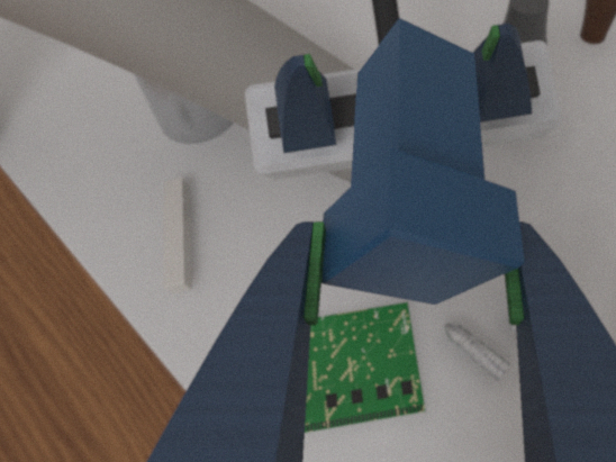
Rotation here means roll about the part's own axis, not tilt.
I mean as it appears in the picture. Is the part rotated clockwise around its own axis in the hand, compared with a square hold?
yes

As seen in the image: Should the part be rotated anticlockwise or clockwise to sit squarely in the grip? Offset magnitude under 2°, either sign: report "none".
anticlockwise

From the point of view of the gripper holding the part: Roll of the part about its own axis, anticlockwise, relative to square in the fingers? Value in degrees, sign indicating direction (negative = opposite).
-31

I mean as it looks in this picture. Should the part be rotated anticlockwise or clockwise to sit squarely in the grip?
anticlockwise
